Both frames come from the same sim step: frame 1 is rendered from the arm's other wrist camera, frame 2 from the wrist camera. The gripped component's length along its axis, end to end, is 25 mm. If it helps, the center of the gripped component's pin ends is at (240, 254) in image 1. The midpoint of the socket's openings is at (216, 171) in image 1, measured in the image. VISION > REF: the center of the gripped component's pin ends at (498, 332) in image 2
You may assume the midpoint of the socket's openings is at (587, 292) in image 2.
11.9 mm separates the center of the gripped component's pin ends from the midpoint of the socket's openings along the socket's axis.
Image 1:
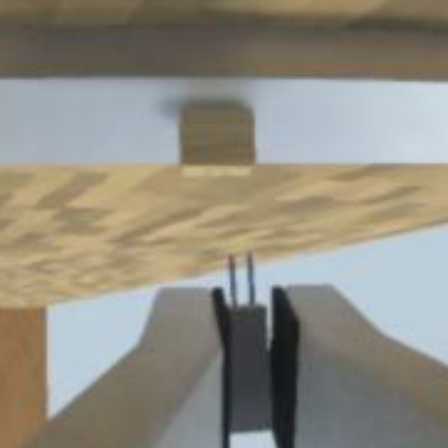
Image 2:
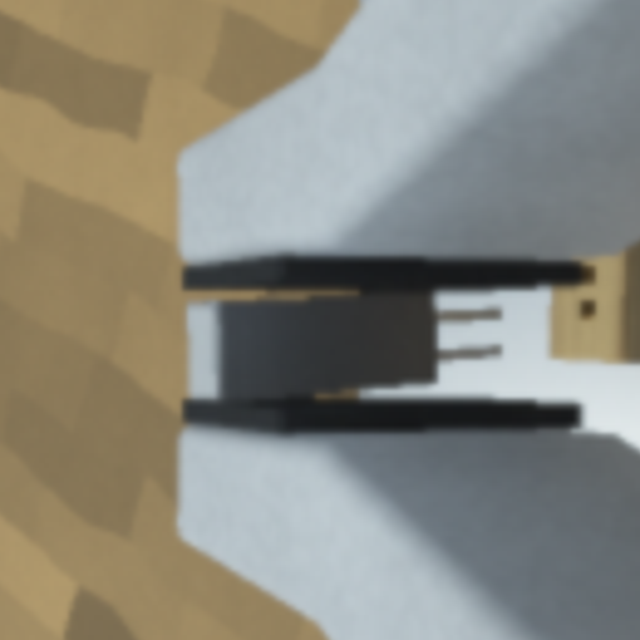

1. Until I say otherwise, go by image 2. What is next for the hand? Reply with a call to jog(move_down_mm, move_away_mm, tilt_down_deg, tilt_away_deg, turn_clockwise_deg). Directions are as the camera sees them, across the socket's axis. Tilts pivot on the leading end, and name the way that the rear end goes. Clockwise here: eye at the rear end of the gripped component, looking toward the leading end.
jog(-3.0, 0.7, -3, -8, 2)
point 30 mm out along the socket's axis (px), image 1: (220, 385)
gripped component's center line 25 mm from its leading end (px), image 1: (250, 429)
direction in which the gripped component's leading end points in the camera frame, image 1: [-0.06, -1.00, 0.02]
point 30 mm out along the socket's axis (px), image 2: (313, 282)
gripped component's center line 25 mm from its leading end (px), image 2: (204, 351)
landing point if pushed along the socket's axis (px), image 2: (594, 333)
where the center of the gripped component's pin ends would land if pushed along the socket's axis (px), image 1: (237, 170)

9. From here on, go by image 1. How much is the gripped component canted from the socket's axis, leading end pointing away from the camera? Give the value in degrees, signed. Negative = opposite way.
-9

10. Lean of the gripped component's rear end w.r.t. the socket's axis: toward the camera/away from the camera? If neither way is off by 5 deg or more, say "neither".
away
